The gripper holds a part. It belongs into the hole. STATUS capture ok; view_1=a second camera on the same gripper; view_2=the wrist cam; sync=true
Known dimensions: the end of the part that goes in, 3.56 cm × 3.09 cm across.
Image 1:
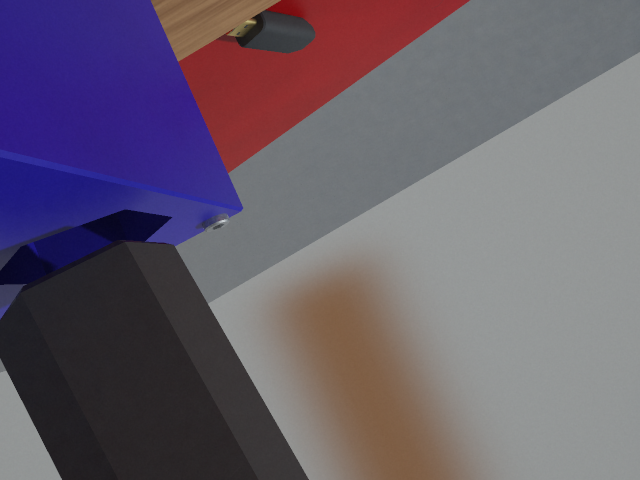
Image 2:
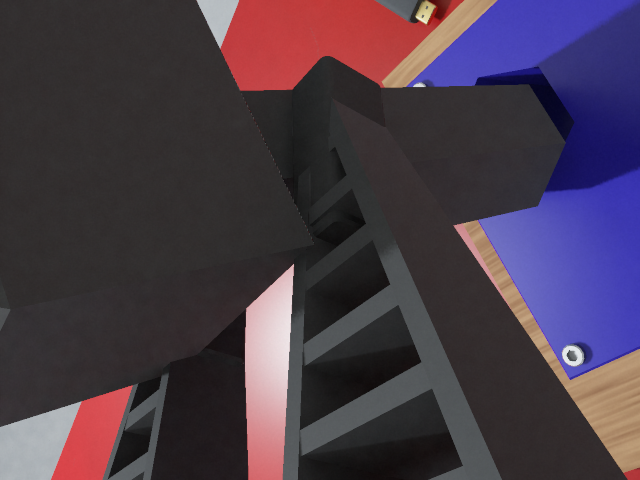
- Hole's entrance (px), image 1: [83, 249]
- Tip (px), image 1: [82, 283]
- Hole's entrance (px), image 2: [510, 129]
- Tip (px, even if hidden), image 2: [506, 148]
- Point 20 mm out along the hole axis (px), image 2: [472, 129]
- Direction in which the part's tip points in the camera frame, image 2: [0.75, -0.16, 0.65]
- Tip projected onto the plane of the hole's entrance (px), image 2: [519, 148]
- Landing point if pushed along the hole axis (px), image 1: [68, 247]
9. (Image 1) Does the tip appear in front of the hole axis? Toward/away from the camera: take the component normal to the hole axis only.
Yes
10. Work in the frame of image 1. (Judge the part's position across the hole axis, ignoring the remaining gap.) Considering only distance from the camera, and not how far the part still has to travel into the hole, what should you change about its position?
Move it farther from the camera
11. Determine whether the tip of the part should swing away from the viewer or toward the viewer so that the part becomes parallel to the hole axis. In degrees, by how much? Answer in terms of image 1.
3° toward
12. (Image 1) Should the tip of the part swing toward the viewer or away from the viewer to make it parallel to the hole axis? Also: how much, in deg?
3° toward
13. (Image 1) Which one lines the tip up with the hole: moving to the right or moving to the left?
Right
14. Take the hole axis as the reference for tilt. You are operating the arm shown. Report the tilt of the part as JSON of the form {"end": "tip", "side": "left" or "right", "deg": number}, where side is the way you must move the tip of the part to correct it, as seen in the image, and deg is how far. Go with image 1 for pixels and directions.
{"end": "tip", "side": "right", "deg": 6}
